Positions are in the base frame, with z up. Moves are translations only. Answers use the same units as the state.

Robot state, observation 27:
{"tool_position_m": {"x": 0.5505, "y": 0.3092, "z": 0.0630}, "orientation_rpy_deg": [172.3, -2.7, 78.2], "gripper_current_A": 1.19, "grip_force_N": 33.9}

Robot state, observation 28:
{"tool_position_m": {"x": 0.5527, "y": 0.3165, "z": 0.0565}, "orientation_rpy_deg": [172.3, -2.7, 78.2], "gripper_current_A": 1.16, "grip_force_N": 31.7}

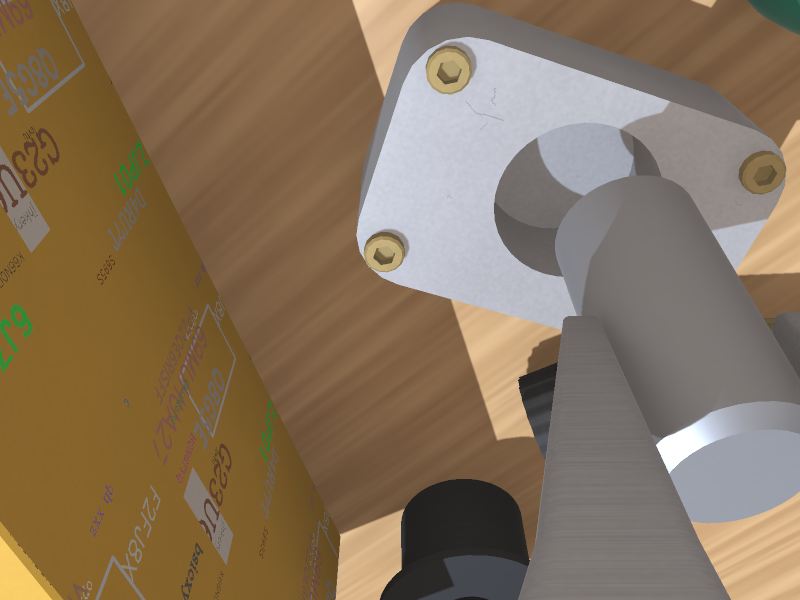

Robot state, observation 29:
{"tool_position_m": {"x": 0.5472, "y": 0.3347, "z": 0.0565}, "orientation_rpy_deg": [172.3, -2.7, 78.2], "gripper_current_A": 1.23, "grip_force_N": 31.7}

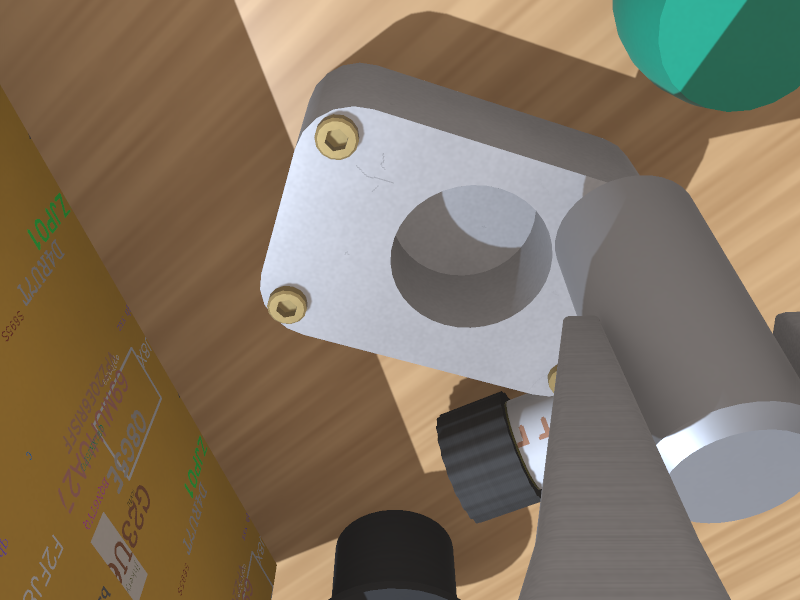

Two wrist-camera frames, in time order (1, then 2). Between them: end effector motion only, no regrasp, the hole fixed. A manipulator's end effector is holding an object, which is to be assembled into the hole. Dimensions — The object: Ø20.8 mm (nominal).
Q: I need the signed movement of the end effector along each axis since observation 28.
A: {"x": -0.0055, "y": 0.0182, "z": 0.0000}
